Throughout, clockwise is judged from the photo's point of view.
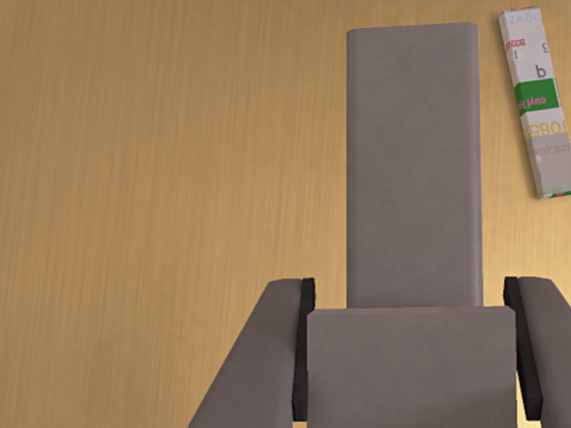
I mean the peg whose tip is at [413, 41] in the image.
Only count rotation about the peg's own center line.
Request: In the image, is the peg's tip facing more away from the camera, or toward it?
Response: Away

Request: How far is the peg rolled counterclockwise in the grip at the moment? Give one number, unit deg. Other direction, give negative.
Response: 6

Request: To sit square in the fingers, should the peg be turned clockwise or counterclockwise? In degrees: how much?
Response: Clockwise, 6 degrees
